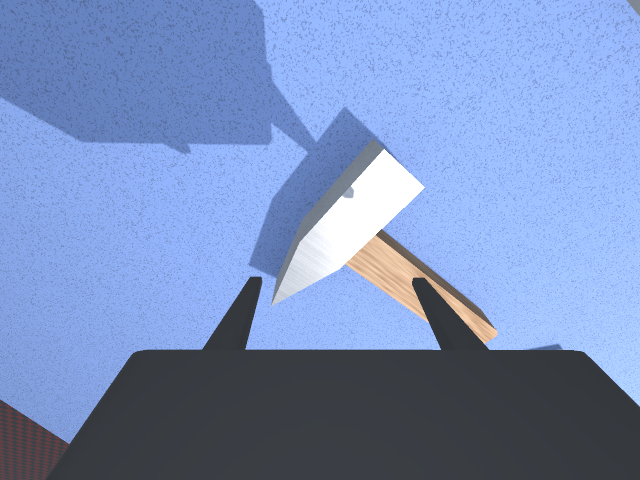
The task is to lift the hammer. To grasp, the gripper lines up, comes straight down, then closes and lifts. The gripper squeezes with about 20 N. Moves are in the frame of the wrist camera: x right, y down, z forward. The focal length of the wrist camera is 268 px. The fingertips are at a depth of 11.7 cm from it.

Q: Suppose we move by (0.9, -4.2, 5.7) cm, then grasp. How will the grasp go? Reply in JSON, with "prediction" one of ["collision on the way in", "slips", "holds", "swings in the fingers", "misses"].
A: {"prediction": "swings in the fingers"}

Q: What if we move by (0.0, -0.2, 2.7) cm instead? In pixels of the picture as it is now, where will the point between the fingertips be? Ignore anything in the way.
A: (334, 268)

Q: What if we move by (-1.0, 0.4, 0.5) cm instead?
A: (314, 286)
